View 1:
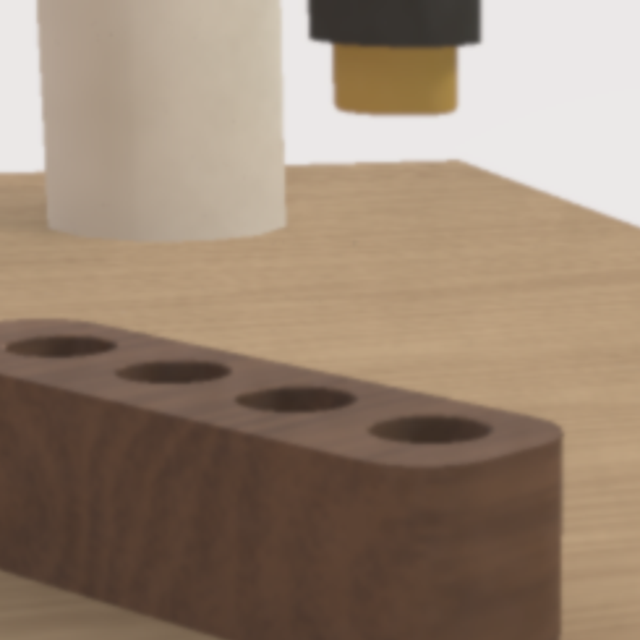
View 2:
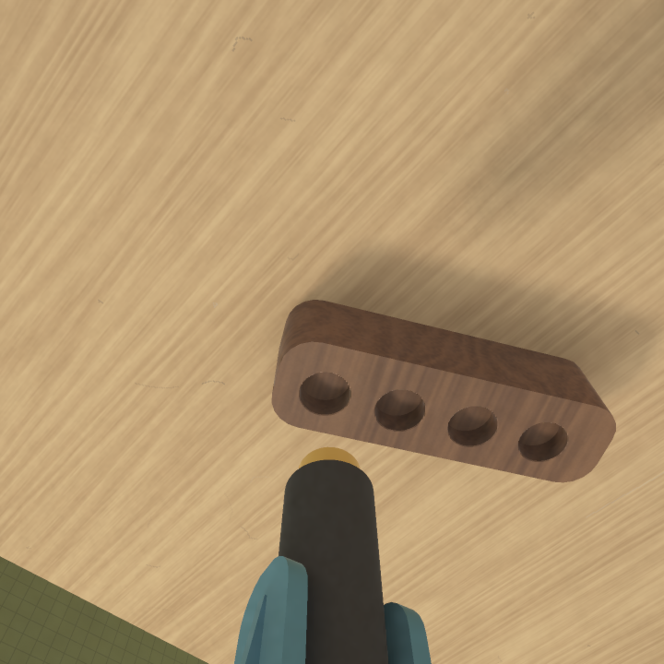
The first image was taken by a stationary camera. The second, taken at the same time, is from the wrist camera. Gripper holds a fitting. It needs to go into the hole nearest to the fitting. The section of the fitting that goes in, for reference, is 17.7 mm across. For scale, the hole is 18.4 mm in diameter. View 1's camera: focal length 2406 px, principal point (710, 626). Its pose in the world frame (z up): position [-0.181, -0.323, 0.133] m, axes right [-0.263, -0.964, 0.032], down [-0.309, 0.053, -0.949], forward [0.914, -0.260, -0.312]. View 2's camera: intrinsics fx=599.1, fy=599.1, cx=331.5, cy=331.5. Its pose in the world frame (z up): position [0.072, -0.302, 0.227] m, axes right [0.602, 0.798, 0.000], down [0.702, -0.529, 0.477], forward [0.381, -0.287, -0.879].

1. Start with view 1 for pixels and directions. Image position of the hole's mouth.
(429, 428)
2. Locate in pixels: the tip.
(396, 109)
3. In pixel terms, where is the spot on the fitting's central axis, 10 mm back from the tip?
(395, 37)
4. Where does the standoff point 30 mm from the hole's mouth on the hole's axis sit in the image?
(429, 228)
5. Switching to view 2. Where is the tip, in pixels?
(329, 470)
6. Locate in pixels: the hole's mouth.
(325, 394)
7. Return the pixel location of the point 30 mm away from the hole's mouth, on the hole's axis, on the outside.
(324, 448)
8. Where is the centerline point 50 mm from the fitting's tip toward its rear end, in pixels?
(328, 630)
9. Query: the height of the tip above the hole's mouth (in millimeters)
47.4 mm
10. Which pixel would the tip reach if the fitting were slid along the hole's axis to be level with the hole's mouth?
(329, 379)
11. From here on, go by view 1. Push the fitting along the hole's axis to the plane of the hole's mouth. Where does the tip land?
(398, 436)
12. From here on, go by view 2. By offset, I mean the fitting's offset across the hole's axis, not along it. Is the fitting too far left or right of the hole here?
right
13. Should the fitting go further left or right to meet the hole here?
left
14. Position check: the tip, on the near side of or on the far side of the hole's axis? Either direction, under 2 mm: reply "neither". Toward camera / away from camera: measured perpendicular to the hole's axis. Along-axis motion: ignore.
near side
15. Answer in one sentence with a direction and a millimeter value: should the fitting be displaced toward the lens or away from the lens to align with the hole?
It should be displaced 6.4 mm away from the lens.
